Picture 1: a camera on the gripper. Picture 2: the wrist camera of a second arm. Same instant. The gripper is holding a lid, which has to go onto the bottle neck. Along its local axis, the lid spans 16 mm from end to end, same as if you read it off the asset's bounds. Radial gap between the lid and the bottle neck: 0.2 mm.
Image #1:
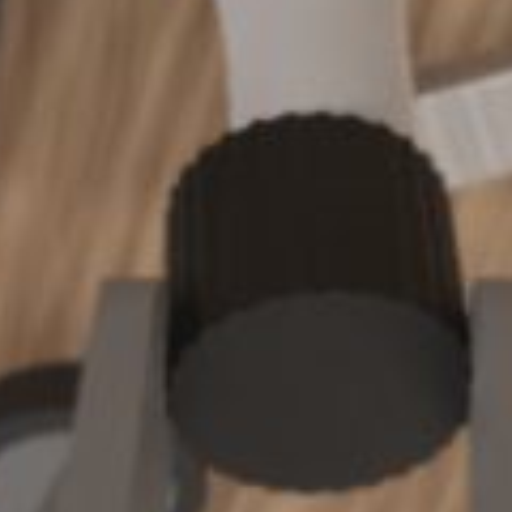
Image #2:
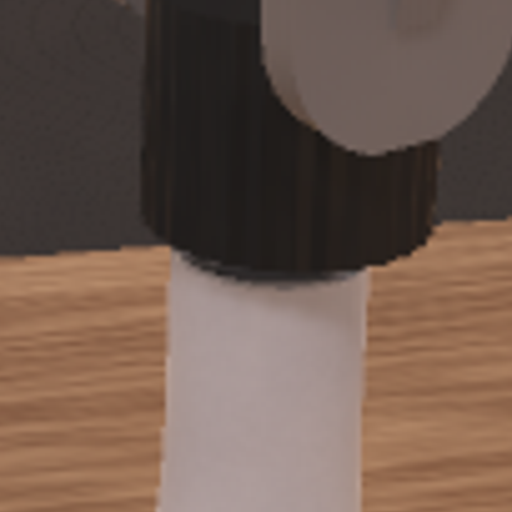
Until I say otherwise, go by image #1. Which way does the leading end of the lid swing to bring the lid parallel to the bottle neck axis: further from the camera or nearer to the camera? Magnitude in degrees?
0.0°

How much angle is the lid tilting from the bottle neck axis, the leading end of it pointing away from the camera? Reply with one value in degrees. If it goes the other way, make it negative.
0.0

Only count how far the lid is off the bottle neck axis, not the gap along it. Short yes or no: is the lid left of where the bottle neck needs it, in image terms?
Yes

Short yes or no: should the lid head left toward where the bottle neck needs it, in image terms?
No

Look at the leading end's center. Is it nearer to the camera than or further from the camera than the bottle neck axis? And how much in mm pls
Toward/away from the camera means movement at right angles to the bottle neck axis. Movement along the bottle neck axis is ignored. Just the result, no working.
0.0 mm

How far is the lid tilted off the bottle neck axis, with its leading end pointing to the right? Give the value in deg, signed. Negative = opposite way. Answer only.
0.0
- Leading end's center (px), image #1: (308, 218)
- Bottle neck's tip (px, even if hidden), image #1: (329, 188)
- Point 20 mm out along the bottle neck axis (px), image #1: (350, 417)
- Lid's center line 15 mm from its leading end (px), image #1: (321, 390)
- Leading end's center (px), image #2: (286, 217)
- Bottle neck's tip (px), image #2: (270, 247)
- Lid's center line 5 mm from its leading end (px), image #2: (290, 144)
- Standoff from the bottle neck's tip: 2.6 mm
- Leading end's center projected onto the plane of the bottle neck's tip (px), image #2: (285, 255)
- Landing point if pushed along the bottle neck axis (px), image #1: (306, 191)
